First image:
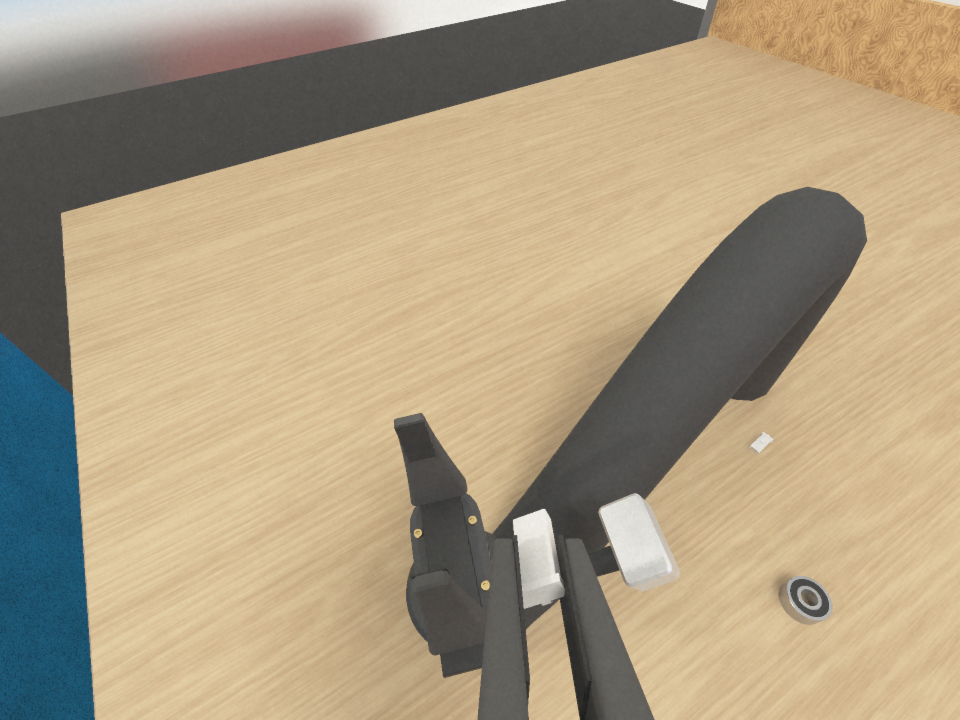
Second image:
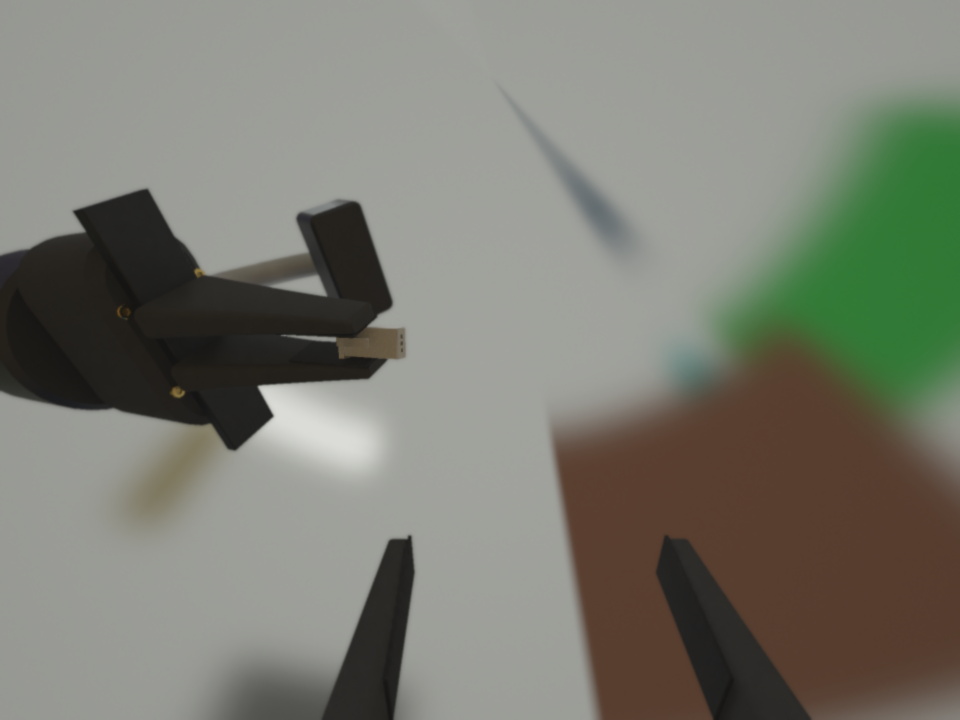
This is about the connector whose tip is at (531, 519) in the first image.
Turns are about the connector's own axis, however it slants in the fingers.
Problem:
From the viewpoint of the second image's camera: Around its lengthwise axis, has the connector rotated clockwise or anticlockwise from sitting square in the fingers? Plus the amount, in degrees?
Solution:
26° clockwise
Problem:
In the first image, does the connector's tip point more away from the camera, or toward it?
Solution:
Away
